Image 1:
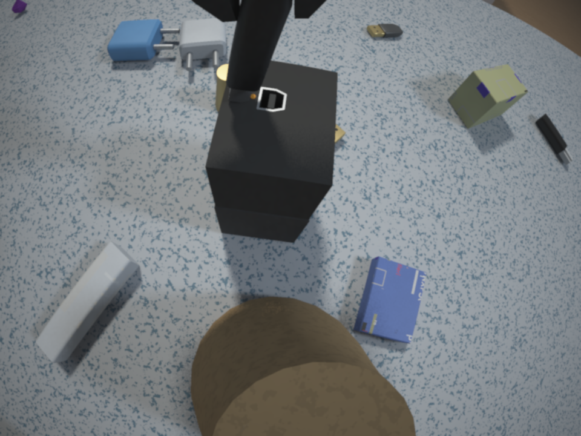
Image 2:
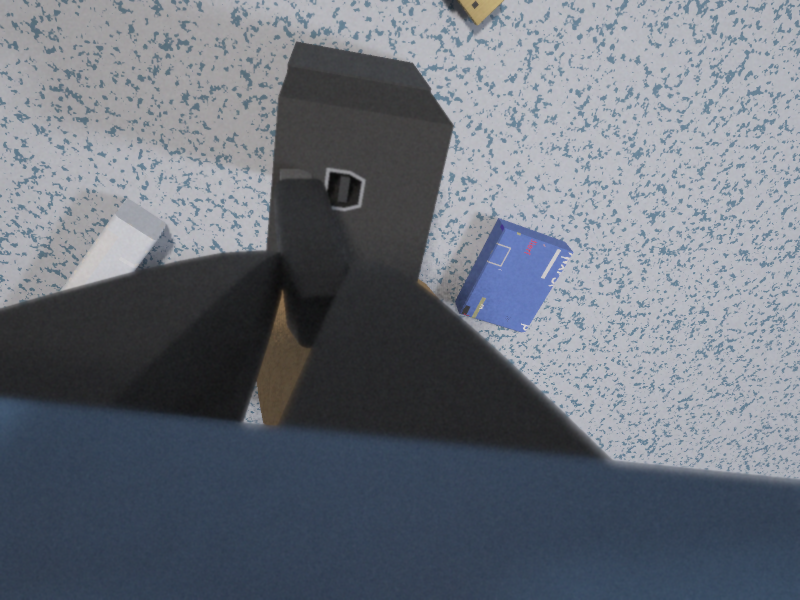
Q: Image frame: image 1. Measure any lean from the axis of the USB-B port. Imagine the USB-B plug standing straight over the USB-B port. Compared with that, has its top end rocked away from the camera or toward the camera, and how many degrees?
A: Toward the camera, 5 degrees.

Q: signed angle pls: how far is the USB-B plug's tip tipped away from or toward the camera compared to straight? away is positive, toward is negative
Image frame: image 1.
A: +5°

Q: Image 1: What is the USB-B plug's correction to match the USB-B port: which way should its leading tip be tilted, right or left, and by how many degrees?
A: Right, 8 degrees

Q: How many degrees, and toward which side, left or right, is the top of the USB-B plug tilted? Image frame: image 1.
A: 8 degrees, right

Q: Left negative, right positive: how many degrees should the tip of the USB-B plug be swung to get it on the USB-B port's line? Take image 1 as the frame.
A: 8°

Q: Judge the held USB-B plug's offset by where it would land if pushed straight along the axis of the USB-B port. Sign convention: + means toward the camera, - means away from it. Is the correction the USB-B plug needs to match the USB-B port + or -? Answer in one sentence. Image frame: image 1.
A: The correction is +.

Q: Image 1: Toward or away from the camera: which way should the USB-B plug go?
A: Toward the camera

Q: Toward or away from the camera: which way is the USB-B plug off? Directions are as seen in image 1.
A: Away from the camera

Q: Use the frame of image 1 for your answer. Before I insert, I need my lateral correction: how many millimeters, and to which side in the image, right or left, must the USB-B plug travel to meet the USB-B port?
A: 11.6 mm, right

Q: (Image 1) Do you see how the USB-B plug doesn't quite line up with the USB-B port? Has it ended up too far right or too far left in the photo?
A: It's ended up too far left.

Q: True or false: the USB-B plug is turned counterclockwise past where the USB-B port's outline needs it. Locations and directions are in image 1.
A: True

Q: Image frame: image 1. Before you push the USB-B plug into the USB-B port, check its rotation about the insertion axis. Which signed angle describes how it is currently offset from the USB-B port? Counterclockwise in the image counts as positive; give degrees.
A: +6°
